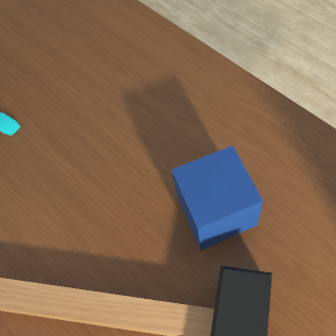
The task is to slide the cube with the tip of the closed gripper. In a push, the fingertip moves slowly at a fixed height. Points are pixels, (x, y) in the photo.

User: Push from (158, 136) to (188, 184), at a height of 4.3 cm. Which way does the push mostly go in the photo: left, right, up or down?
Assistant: down

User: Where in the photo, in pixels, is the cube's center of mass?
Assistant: (216, 198)

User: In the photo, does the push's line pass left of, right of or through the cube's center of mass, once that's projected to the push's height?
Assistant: Left of it

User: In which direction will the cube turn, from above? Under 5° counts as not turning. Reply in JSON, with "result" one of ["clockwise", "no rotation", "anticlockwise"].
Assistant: {"result": "anticlockwise"}
